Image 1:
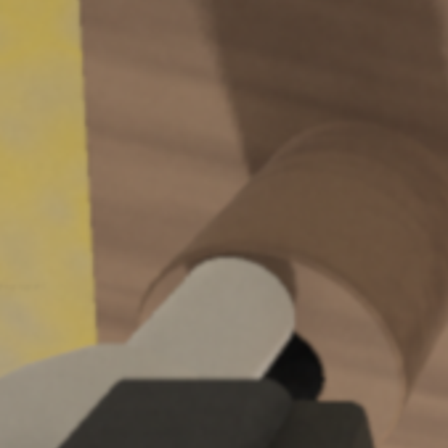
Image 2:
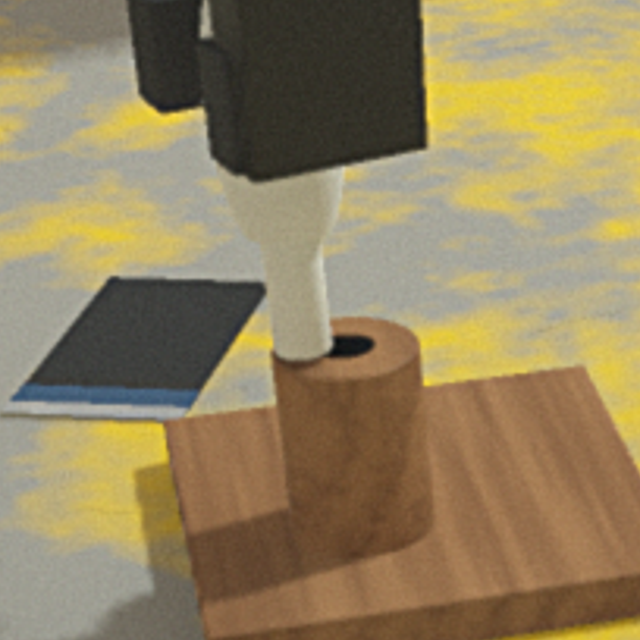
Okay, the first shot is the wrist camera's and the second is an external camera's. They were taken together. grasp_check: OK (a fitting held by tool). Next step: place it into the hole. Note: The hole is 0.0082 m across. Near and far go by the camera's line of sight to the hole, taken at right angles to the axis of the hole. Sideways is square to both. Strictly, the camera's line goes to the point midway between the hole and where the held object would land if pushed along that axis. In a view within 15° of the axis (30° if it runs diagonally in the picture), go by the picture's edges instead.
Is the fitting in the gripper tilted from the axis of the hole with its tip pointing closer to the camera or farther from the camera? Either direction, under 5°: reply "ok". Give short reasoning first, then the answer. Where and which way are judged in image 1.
If it were straight, the fitting would be seen about 35° from end-on
It's seen about 35° from end-on
Its tail end leans 35 - 35 = 0°
So: ok
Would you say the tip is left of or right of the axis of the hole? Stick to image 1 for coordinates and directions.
left
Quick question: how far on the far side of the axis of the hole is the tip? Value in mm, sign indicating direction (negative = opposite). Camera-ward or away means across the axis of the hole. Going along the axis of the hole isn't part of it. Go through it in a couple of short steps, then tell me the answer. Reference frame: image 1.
Image 1: tip at [241, 304], hole at [270, 368]
Image 2: tip at [303, 348], hole at [345, 346]
Let g be the gap along the axis, d the offset away from image 1's camera, and s the offset to the right in image 1
s ≈ -4.2 mm
In image 1 it looks -2.8 mm out along the axis: 0.59 g + 0.8 d + 0.03 s = -2.8
In image 2 it looks 0.2 mm out along the axis: 0.91 g - 0.15 d + 0.38 s = 0.2
Solving: g = 1.3 mm, d = -4.3 mm
So: -4.3
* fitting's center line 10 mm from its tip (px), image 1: [186, 372]
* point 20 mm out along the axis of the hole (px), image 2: [330, 206]
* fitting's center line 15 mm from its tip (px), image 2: [290, 243]
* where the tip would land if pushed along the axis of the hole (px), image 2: [304, 356]
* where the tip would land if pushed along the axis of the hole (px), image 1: [248, 297]
